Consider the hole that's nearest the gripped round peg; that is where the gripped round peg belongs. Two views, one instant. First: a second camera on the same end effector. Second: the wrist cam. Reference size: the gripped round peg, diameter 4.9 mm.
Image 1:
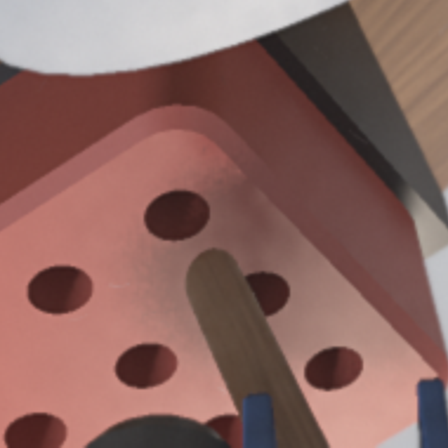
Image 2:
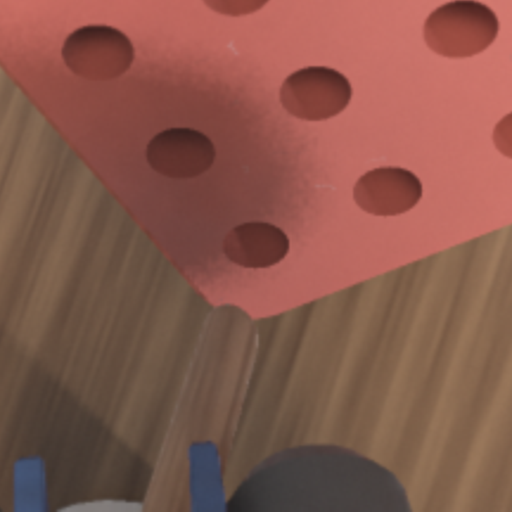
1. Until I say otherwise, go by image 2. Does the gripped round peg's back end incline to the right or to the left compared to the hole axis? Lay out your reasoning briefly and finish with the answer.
Tip at (237, 313)
10 mm back along its center line: (203, 424)
If it were straight, that would be at (251, 438)
The difference has a component of 46.1 px to the left
At about 12.7 px/mm, that's 46.1 / 12.7 = 3.6 mm
Its back end leans asin(3.6 / 10) = 21° that way, so its tip points to the right
Answer: left
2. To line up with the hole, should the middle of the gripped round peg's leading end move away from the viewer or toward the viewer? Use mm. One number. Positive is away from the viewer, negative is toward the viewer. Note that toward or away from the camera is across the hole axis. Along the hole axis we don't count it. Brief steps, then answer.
Image 2: tip at (237, 313), hole at (256, 245)
Image 1: tip at (202, 258), hole at (177, 215)
Let g be the gap along the axis, d the offset away from image 2's camera, and s the offset to the right in image 2
s ≈ -2.4 mm
In image 2 it looks 5.0 mm out along the axis: 0.8 g + 0.6 d + 0.01 s = 5.0
In image 1 it looks 3.3 mm out along the axis: 0.75 g - 0.64 d + 0.13 s = 3.3
Solving: g = 5.6 mm, d = 0.9 mm
Answer: -0.9
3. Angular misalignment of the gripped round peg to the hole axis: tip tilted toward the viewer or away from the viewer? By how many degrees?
away, 5°
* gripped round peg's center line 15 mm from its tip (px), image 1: (281, 426)
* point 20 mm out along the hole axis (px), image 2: (290, 495)
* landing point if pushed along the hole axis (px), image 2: (230, 253)
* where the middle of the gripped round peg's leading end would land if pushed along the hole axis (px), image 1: (201, 202)
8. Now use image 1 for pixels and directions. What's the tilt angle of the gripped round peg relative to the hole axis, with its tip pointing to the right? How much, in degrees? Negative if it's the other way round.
-22
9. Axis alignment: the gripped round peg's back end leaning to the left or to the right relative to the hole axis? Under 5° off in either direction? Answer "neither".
right
